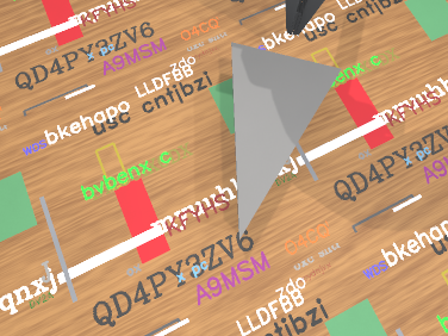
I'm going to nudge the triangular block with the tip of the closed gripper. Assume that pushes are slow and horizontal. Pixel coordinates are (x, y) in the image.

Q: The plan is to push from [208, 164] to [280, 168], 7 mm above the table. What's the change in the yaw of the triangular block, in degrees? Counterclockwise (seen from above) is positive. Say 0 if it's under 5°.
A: 43
